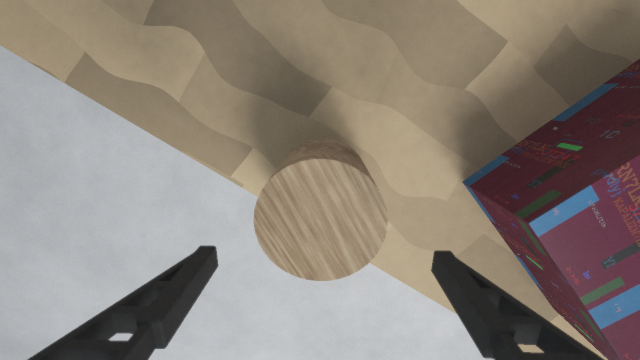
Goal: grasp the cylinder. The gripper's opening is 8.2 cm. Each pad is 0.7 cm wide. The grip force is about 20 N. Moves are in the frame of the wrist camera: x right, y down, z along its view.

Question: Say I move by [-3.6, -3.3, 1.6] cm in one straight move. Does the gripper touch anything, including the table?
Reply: Yes

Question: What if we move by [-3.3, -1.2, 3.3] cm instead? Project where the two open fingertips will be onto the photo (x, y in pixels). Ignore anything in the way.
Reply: [176, 214] and [338, 217]
